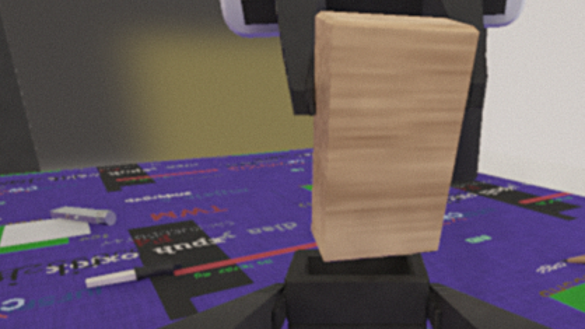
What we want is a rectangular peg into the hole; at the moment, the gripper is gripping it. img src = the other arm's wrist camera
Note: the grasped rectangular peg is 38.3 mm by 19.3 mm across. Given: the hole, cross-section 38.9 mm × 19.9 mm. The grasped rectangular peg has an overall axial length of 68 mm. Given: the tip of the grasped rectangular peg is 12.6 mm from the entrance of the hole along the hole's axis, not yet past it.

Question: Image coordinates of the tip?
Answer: (373, 243)
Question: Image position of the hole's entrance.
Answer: (357, 263)
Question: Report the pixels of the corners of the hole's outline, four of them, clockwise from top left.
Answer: (307, 253), (407, 253), (412, 274), (301, 274)
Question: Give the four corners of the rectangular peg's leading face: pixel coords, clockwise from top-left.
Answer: (315, 235), (413, 227), (432, 251), (326, 262)
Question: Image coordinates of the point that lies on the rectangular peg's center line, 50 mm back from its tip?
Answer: (389, 89)
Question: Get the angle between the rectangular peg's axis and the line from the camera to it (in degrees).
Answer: 60 degrees
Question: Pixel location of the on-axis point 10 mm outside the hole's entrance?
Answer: (357, 238)
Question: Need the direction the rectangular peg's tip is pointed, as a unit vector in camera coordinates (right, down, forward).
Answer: [-0.07, 0.84, 0.53]
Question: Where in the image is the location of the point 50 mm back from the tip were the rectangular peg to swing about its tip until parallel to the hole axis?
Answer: (374, 84)
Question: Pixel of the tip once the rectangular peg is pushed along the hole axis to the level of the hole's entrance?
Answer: (372, 277)
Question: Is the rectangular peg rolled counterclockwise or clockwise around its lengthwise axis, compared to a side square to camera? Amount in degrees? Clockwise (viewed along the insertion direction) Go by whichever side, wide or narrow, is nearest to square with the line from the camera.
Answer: Counterclockwise, 21 degrees
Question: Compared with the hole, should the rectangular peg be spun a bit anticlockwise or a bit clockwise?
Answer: clockwise
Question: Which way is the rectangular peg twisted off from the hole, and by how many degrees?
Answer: Counterclockwise, 17°
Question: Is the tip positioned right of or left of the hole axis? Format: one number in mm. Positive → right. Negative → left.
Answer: 5.6
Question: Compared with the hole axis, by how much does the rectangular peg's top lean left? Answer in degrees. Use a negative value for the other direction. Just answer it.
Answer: -4
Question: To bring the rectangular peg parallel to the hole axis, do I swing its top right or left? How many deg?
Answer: Left, 4 degrees
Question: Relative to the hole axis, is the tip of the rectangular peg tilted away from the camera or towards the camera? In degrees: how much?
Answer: Away, 11 degrees
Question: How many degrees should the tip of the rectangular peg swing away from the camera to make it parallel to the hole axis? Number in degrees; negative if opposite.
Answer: -11
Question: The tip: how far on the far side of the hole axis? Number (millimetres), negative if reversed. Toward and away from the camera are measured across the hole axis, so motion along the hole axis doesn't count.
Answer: -12.9
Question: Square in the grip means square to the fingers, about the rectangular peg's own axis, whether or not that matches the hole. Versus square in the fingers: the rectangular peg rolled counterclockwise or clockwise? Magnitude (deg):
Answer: Counterclockwise, 16 degrees
